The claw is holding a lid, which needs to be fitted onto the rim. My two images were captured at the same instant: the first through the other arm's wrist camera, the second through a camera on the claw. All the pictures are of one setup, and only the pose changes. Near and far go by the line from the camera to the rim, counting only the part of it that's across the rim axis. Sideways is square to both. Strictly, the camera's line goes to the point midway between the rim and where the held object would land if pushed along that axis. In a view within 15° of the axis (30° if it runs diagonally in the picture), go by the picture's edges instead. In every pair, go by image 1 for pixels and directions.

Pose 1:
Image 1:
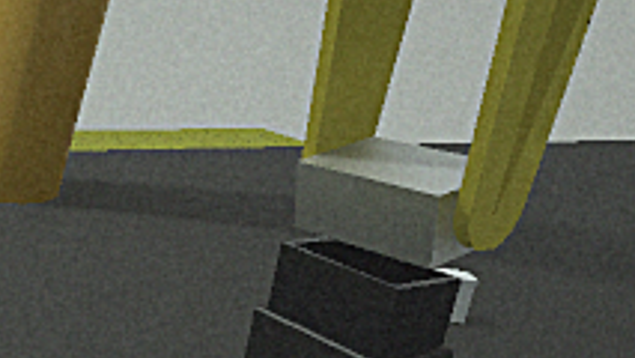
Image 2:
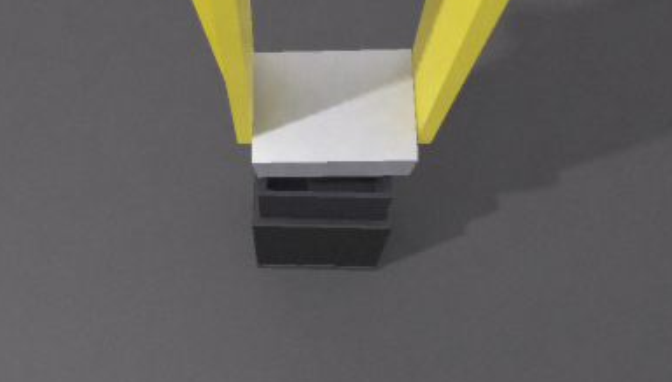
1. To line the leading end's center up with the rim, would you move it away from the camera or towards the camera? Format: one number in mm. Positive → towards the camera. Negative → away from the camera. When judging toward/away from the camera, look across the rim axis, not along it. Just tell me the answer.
+4
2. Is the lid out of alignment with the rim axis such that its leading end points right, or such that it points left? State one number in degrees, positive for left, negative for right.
-8
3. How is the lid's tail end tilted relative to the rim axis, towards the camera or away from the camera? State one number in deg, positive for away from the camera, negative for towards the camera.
-8
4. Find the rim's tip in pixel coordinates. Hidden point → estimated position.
(369, 259)

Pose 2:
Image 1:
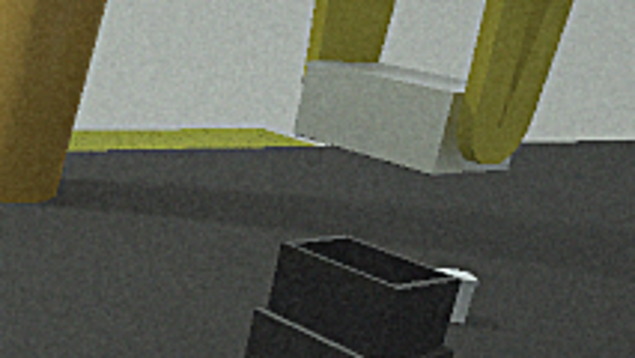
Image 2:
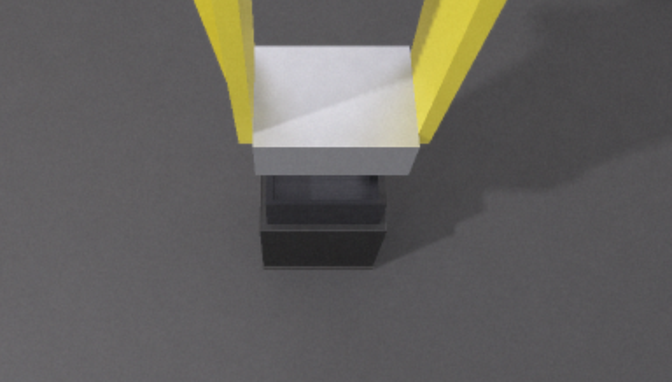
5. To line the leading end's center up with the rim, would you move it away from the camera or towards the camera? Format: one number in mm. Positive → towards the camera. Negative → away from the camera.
0
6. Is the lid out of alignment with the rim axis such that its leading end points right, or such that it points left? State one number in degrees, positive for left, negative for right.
0
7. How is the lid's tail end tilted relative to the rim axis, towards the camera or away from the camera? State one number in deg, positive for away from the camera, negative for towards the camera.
0
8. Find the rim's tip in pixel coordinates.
(369, 259)

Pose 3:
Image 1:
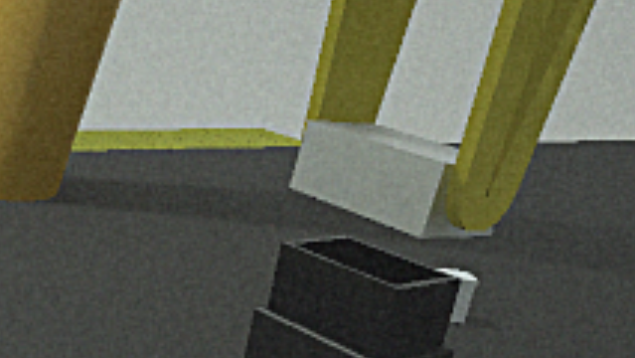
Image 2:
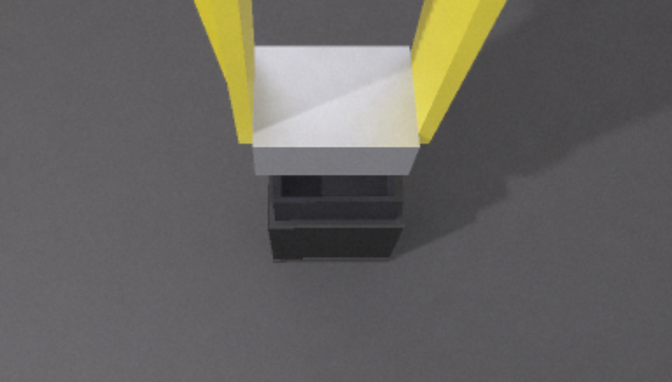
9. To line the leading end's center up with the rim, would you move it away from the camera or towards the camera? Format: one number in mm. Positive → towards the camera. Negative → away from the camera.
+5
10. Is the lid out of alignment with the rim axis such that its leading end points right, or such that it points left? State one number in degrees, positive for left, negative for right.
+3
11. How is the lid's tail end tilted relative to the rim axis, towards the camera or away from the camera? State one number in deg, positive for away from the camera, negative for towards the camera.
+2
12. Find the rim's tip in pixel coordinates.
(369, 259)
